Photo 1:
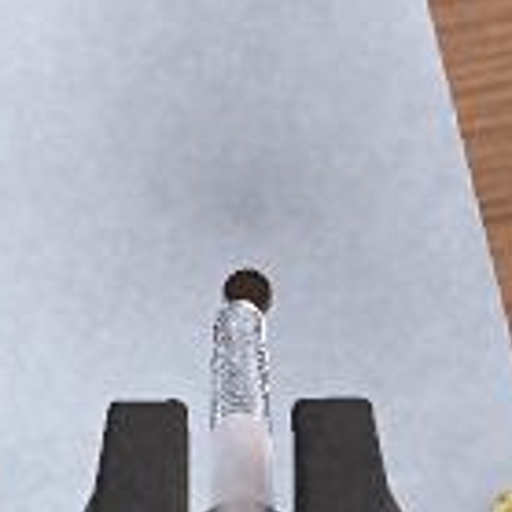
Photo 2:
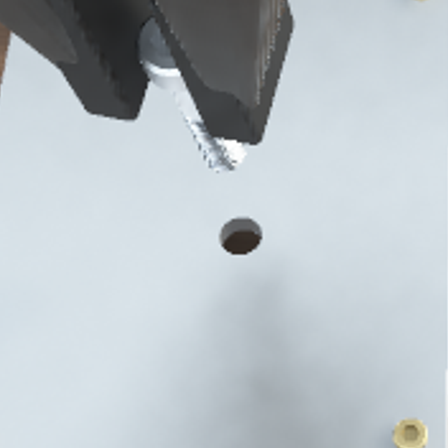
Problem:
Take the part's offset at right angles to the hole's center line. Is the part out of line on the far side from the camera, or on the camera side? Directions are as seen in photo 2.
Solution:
On the far side from the camera, 3.0 mm.

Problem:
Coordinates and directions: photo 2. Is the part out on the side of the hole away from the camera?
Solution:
Yes

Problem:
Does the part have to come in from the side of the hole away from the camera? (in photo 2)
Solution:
Yes

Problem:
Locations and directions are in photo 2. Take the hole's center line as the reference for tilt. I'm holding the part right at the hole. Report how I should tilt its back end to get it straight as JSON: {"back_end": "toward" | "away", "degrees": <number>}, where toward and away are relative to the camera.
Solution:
{"back_end": "away", "degrees": 10}

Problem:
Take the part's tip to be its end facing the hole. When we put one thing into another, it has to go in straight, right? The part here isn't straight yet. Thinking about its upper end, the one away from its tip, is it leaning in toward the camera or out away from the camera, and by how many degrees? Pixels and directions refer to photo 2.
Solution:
In toward the camera, 10 degrees.
